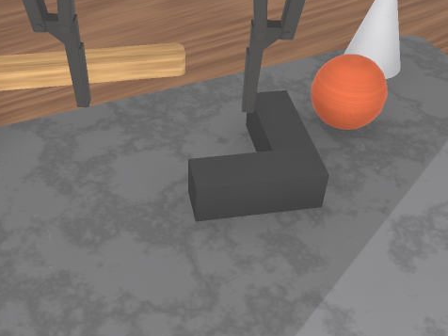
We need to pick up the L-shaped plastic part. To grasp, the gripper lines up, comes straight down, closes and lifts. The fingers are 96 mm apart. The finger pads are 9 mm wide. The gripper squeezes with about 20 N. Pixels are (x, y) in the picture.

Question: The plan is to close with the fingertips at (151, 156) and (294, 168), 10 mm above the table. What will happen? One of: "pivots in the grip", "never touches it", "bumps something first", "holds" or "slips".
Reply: bumps something first
